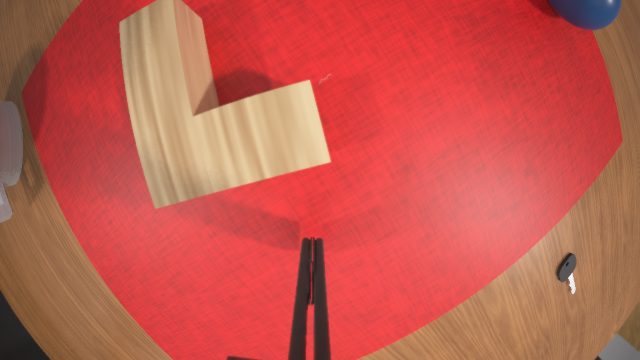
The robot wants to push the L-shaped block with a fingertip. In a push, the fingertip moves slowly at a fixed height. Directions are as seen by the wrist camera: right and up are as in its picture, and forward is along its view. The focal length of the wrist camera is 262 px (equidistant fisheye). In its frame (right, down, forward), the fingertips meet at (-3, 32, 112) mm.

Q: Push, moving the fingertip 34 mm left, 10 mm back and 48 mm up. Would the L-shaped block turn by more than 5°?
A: No

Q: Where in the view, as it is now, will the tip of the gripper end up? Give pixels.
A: (228, 140)
